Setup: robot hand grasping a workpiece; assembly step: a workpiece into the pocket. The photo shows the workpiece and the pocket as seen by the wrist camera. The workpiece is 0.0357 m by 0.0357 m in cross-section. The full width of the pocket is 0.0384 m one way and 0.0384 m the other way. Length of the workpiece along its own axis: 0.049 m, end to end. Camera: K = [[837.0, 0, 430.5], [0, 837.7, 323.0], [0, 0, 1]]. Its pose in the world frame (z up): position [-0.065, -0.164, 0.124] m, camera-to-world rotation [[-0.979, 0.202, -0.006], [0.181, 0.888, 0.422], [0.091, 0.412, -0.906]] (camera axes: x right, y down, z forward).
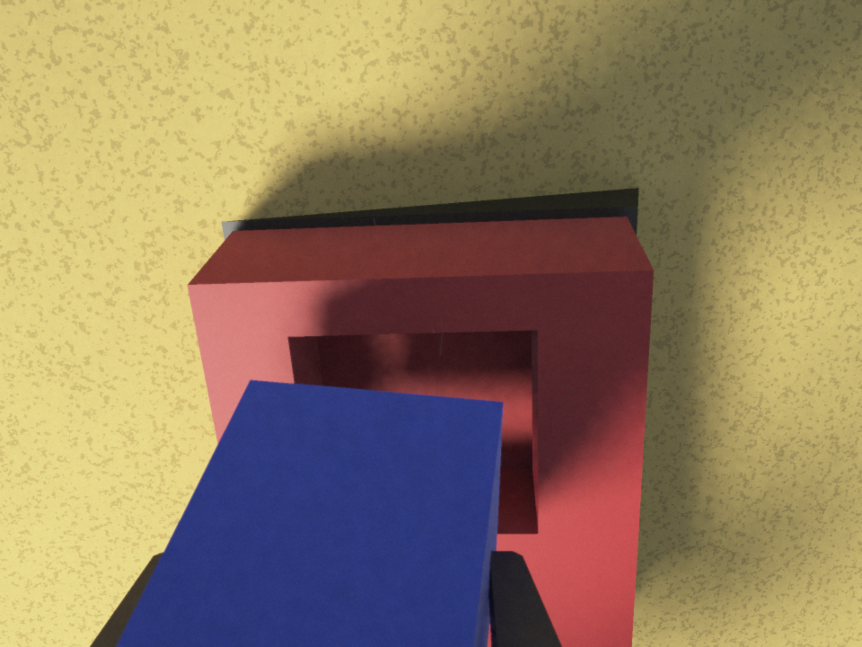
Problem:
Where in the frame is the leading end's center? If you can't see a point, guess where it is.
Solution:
(381, 478)
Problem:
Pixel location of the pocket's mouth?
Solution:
(419, 440)
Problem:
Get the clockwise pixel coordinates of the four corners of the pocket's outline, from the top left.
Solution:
(287, 336), (537, 330), (538, 533), (315, 535)
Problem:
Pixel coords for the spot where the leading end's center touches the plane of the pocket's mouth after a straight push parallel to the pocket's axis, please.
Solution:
(388, 439)
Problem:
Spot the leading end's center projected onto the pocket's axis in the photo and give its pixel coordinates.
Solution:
(414, 478)
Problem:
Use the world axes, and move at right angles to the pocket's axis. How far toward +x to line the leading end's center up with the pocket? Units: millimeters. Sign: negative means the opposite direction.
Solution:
-4.8
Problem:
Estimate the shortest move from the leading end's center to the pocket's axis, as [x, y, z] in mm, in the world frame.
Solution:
[-4.8, 0.8, 0.7]
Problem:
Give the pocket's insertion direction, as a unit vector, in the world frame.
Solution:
[-0.15, 0.02, -0.99]
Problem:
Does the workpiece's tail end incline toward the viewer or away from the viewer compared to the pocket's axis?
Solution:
Away
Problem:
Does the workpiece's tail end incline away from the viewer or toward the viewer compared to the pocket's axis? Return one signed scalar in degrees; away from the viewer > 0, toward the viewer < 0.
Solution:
12
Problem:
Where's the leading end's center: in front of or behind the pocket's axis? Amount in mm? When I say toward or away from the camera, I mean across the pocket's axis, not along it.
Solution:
Behind, 0.8 mm
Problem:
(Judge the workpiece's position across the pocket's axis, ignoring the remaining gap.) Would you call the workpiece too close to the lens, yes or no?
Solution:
No
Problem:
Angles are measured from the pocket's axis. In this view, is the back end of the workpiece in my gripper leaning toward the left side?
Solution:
Yes
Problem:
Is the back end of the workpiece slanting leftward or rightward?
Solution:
It slants leftward.
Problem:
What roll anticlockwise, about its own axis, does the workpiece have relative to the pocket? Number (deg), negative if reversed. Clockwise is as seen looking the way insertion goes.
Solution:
-3
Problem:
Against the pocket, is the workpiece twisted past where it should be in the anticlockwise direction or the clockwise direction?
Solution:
clockwise
